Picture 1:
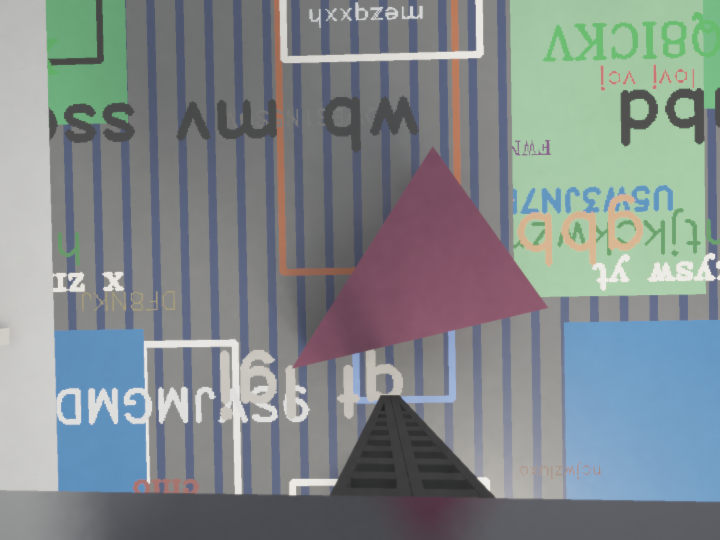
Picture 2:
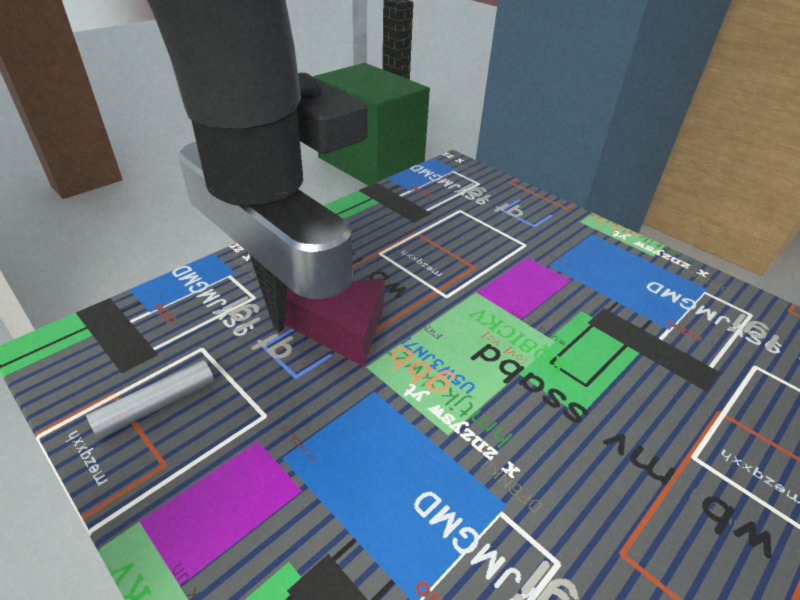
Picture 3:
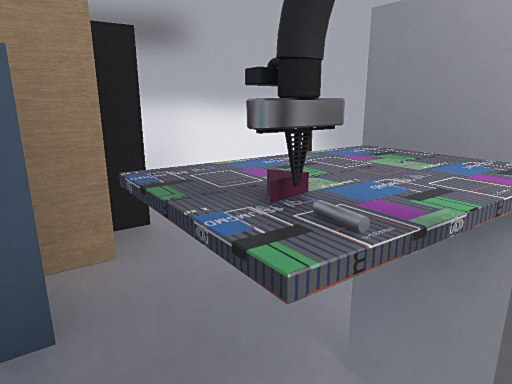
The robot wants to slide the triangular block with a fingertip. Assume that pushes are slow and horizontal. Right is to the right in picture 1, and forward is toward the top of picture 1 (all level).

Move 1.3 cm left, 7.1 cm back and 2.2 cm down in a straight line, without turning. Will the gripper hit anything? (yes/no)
yes
